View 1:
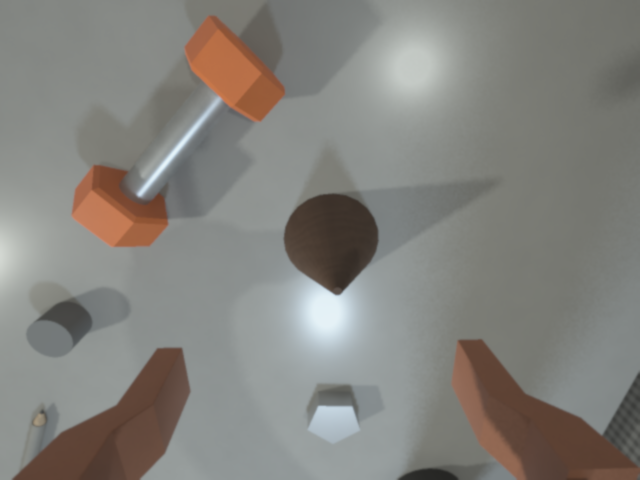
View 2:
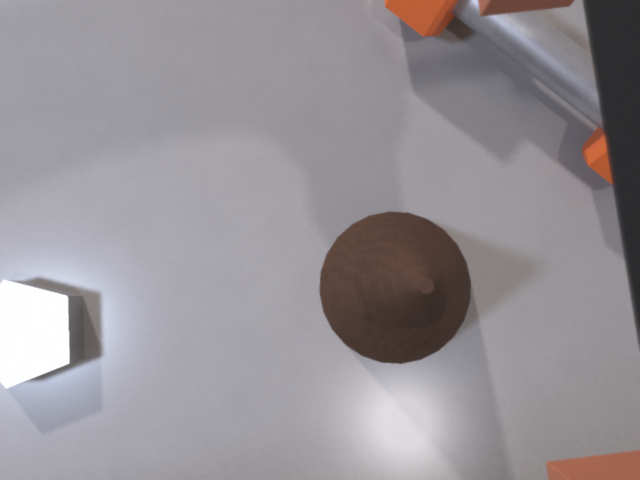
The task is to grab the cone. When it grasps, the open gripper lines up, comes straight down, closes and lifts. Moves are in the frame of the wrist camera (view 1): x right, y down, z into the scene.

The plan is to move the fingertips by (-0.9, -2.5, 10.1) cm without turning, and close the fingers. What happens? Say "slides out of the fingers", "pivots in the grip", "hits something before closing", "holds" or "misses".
holds
